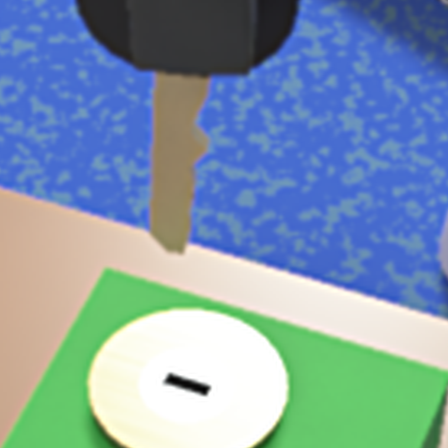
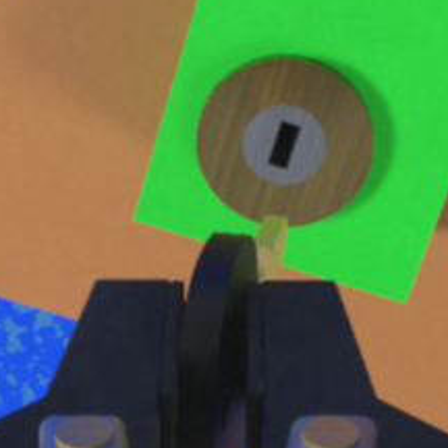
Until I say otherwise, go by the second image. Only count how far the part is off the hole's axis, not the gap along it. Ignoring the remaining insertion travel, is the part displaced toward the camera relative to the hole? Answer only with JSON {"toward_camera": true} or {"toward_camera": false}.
{"toward_camera": false}
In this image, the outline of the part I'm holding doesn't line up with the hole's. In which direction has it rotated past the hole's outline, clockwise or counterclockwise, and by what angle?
Counterclockwise, 16.2°.
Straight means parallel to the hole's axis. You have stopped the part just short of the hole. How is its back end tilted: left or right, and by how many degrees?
Left, 5.1°
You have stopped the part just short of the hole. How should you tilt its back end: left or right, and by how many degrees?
Right, 5.1°
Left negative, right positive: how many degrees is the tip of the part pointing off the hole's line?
5.1°
